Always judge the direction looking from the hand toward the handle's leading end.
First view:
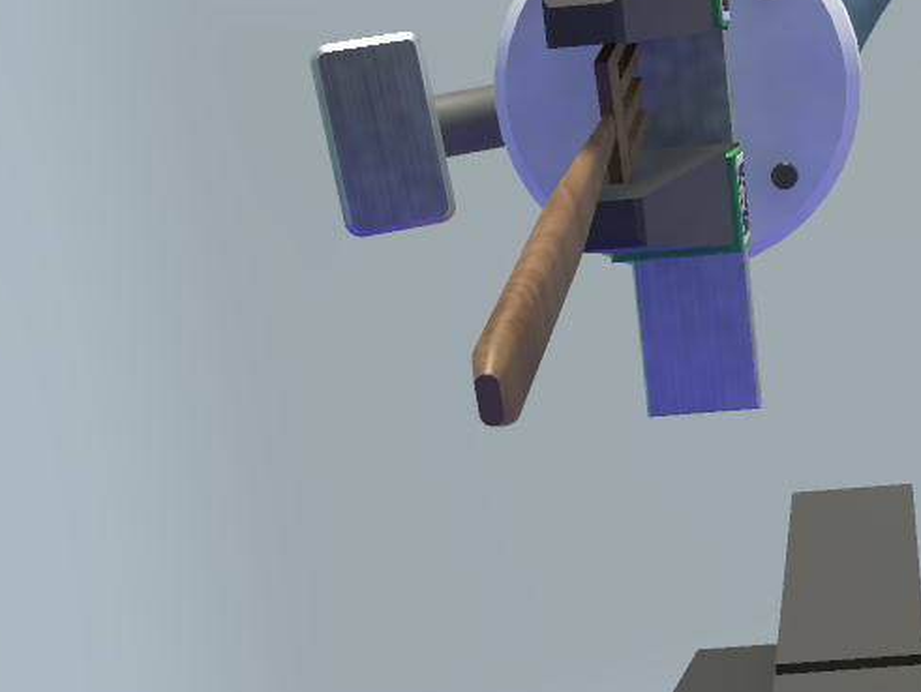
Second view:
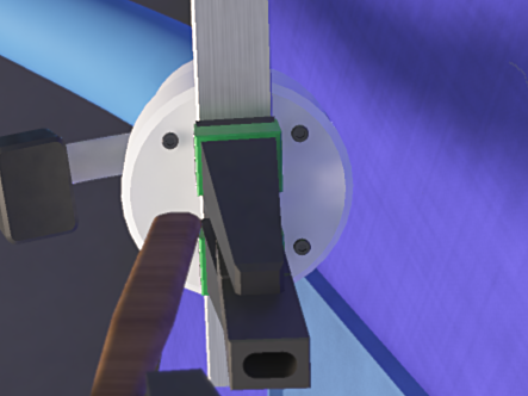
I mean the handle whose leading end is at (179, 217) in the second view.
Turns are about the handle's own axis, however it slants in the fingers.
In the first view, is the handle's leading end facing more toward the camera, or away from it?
Toward
